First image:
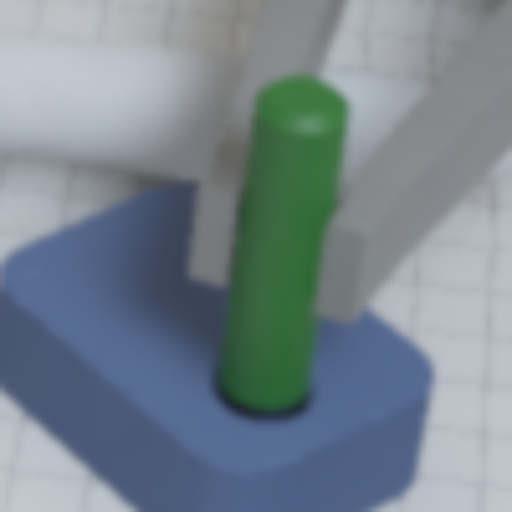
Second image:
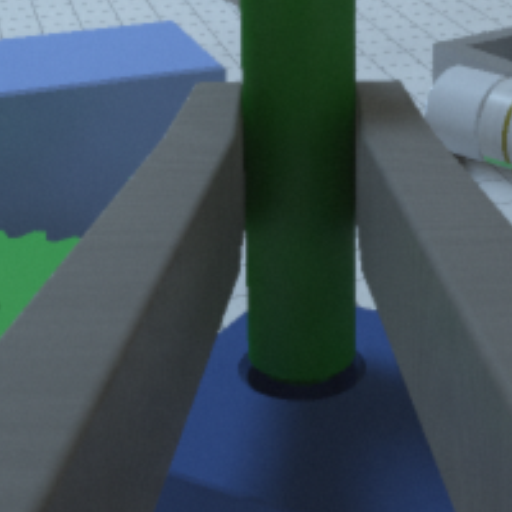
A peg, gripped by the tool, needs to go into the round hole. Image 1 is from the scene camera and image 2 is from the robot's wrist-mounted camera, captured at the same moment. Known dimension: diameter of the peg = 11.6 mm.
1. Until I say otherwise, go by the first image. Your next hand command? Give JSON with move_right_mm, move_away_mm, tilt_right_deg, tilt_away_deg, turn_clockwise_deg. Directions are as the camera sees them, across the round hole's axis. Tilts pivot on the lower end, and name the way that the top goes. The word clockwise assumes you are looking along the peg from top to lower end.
{"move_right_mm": 0.0, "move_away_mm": 0.1, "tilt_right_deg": 0, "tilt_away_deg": 0, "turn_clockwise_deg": 0}
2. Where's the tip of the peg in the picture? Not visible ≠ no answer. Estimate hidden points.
[263, 387]
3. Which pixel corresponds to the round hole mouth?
[263, 387]
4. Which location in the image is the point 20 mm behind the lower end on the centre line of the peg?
[279, 268]
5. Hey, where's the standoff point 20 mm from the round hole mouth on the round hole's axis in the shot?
[280, 269]
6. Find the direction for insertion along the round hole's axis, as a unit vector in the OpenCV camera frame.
[0.05, 0.77, 0.64]
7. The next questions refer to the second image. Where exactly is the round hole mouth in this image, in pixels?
[302, 366]
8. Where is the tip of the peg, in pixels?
[301, 364]
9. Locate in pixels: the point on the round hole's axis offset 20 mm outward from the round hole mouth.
[299, 193]
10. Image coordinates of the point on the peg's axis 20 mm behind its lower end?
[299, 191]
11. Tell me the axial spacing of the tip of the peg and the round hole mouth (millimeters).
0
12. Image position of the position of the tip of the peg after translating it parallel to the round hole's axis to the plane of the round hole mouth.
[301, 365]
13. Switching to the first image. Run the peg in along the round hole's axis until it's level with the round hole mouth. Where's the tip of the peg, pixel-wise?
[263, 388]
